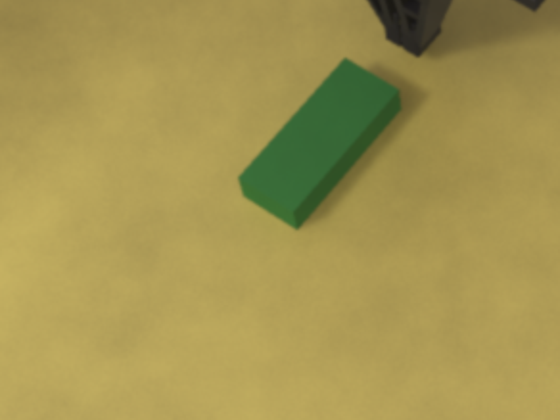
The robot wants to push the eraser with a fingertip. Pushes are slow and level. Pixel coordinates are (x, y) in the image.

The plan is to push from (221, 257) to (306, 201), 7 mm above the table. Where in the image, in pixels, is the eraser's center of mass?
(321, 142)

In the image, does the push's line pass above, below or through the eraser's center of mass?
Below it

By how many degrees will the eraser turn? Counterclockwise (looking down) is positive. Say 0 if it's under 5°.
7
